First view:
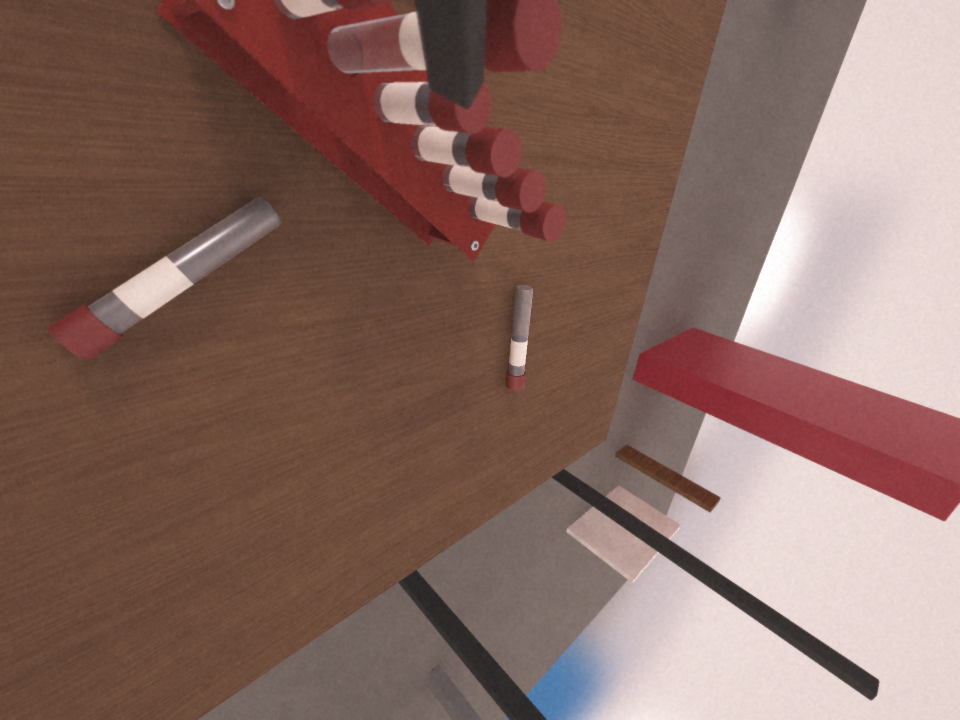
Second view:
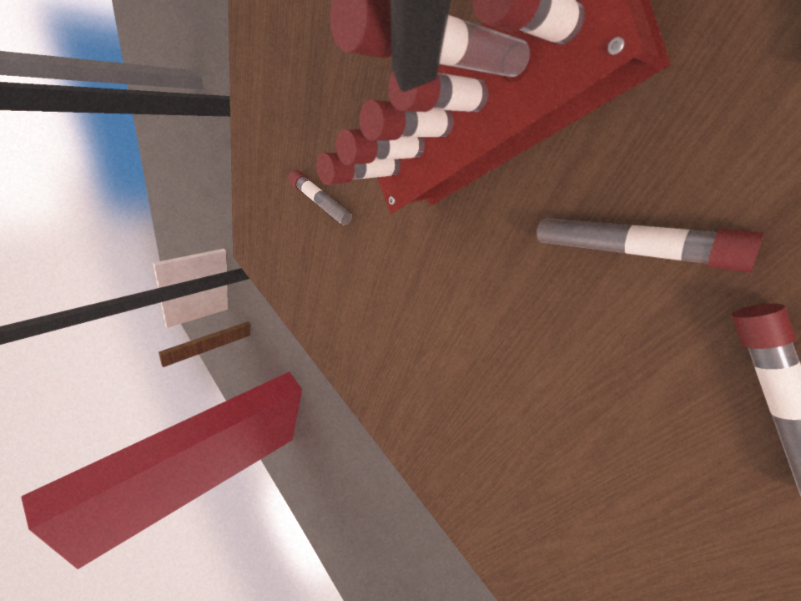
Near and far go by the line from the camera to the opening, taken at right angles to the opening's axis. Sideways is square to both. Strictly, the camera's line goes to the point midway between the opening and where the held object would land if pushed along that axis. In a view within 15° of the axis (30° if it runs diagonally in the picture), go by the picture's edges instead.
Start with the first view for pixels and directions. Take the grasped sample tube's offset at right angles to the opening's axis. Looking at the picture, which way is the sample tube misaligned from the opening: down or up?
Up
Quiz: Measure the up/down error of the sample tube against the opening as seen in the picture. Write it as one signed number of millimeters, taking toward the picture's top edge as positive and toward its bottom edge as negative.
+0.7 mm
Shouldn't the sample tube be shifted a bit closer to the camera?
No
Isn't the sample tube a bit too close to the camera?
Yes
